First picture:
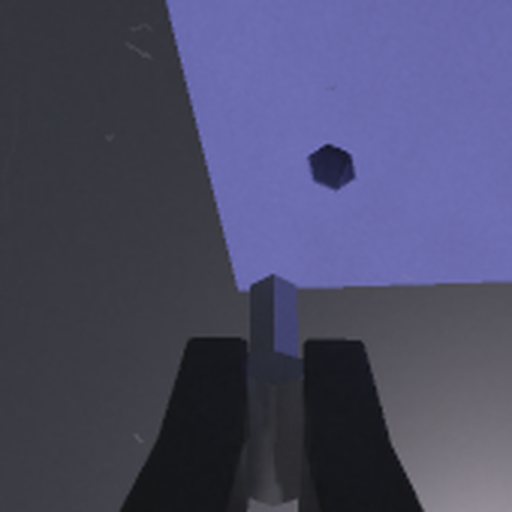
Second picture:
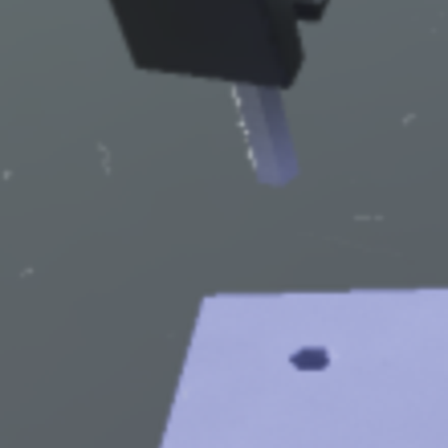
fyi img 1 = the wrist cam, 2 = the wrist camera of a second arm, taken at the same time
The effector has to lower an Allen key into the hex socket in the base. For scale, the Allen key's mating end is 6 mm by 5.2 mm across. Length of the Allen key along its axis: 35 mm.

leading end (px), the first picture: [273, 295]
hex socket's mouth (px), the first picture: [331, 167]
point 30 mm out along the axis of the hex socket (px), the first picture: [269, 303]
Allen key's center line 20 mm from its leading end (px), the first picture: [273, 395]
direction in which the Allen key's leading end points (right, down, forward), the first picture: [0.01, -0.67, 0.74]
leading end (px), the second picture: [277, 171]
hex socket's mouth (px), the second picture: [312, 357]
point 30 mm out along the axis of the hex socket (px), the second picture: [274, 160]
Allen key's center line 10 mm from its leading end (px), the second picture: [262, 112]
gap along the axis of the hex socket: 28.4 mm
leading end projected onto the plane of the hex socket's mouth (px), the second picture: [313, 357]
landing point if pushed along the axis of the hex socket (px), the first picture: [331, 166]
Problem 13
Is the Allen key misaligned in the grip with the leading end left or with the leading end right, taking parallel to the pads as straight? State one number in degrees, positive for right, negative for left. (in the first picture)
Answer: -1
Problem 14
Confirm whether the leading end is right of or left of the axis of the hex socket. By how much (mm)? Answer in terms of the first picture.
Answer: 0.0 mm
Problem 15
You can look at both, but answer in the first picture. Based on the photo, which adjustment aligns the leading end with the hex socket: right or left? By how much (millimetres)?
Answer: 0.0 mm
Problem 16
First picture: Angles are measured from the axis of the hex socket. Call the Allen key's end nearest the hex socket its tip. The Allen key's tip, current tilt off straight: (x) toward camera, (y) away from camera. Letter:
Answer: y
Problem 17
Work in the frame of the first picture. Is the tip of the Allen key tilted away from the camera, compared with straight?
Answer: Yes
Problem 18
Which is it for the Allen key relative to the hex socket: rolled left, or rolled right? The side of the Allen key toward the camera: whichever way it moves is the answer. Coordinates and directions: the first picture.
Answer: right
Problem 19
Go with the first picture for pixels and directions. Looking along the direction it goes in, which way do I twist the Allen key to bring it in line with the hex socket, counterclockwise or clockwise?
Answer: Twist it 12° counterclockwise.
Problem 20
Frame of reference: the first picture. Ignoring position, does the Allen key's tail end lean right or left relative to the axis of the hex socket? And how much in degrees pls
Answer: 12 deg right
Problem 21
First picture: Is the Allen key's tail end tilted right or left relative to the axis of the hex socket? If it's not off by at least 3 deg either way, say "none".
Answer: right
